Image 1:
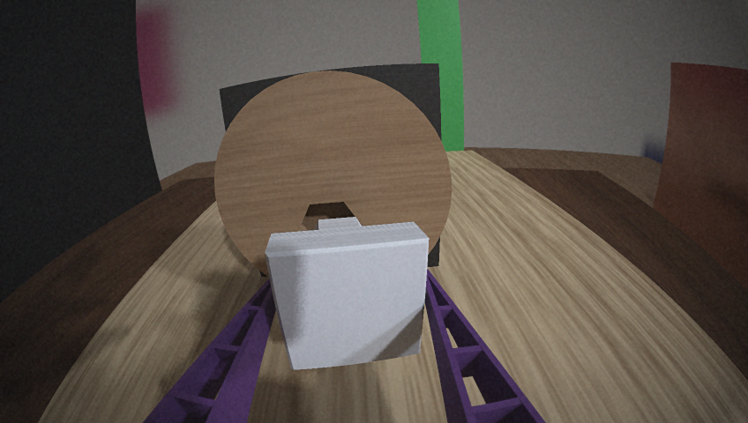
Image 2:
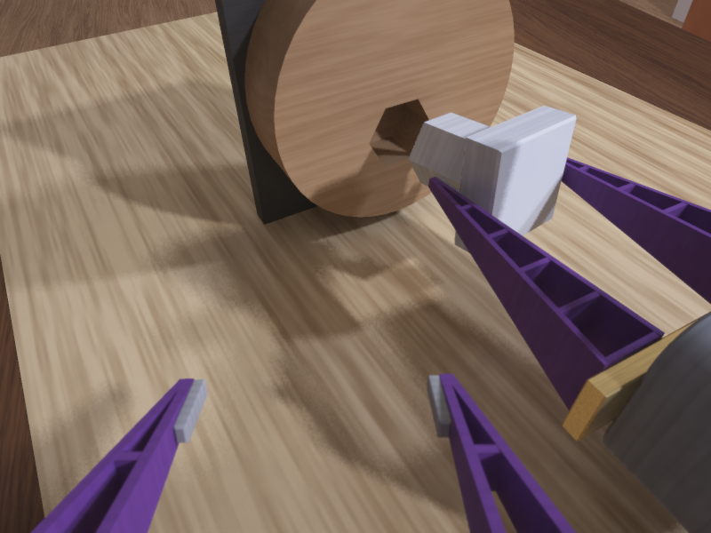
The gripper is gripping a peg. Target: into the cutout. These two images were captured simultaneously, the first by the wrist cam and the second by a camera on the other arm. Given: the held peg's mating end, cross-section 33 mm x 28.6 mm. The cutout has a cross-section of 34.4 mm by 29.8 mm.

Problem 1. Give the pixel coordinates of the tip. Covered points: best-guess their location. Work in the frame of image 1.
x=338, y=246
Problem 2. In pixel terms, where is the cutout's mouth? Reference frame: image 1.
x=330, y=229
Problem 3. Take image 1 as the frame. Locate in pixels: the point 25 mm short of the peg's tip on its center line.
x=344, y=273
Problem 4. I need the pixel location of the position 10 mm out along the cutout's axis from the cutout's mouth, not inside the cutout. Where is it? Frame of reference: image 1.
x=328, y=239
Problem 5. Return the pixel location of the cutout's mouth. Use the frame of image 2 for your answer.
x=400, y=133
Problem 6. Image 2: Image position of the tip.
x=433, y=147
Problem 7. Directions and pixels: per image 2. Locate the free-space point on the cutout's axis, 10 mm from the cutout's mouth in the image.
x=412, y=143
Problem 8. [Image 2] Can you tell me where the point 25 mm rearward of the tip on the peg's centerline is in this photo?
x=476, y=166
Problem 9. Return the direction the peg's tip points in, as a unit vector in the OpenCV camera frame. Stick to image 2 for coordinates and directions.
[-0.63, -0.46, 0.62]
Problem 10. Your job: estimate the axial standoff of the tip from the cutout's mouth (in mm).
18
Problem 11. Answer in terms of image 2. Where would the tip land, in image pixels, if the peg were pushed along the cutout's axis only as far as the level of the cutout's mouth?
x=411, y=130
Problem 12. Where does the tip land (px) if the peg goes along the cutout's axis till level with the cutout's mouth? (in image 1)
x=341, y=228
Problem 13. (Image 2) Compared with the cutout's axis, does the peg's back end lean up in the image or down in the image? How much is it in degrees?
11.1 deg up
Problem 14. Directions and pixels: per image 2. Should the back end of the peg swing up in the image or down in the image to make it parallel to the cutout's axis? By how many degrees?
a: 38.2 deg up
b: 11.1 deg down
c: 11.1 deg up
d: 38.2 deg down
b
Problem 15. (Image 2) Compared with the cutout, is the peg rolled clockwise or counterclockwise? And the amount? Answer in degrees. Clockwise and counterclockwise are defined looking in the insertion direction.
3.7 deg clockwise
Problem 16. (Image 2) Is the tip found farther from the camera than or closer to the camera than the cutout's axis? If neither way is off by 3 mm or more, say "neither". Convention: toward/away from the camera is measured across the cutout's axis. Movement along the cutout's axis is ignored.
farther
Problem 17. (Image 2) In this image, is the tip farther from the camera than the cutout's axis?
yes
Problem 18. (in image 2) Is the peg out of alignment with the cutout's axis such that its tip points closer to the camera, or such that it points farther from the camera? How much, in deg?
3.5 deg closer
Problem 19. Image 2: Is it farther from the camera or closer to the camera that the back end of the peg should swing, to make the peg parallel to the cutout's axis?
closer
